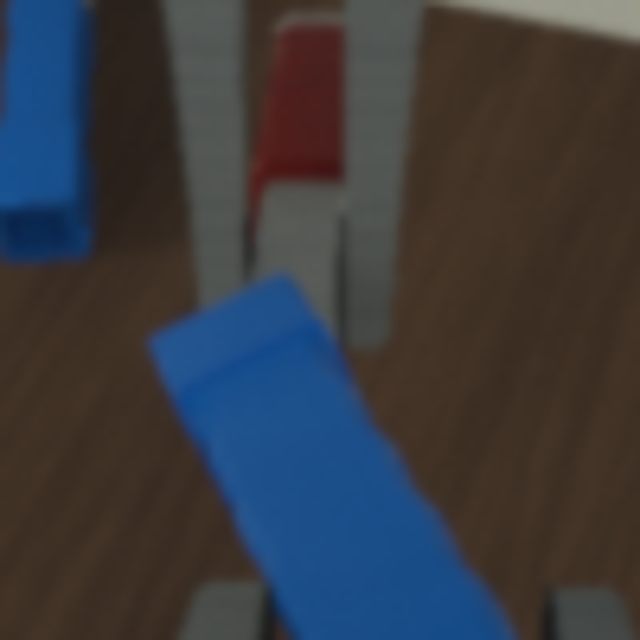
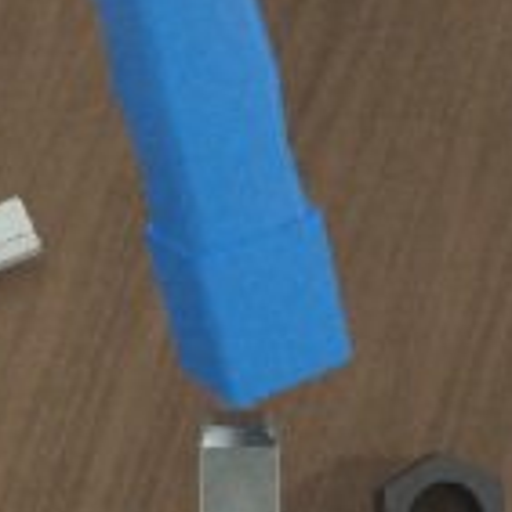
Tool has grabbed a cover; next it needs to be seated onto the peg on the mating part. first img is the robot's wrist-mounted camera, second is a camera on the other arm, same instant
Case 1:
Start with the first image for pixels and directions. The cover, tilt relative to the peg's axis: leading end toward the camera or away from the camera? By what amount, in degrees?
away, 10 degrees
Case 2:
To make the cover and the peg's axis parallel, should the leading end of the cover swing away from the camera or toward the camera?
toward
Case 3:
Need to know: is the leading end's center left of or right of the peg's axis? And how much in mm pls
left, 3.8 mm
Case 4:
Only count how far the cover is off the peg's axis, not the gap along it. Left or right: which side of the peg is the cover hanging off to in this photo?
left
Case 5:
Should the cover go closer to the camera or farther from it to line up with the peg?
Farther
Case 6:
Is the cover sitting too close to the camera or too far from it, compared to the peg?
Too close
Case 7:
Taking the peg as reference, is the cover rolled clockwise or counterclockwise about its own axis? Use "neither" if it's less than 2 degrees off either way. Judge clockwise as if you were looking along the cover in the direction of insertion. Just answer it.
counterclockwise
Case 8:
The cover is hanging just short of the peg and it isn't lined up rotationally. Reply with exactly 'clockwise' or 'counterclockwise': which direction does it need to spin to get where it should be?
clockwise
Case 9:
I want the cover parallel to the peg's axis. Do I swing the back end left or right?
left
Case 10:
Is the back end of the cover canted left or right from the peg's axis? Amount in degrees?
right, 12 degrees
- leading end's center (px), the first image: (251, 369)
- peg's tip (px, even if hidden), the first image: (285, 373)
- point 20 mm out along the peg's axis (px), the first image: (274, 457)
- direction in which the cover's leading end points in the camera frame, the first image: [-0.23, -0.29, 0.93]
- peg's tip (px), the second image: (239, 418)
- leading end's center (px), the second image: (265, 363)
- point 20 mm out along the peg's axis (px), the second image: (239, 267)
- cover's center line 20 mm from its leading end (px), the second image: (227, 213)
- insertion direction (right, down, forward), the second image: [0.00, 0.94, 0.35]
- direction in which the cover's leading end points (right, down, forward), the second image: [0.23, 0.85, 0.48]
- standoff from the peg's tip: 9.0 mm
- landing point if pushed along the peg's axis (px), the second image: (264, 431)
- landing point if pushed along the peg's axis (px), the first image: (256, 334)
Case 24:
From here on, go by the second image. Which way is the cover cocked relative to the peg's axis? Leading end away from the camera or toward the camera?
away
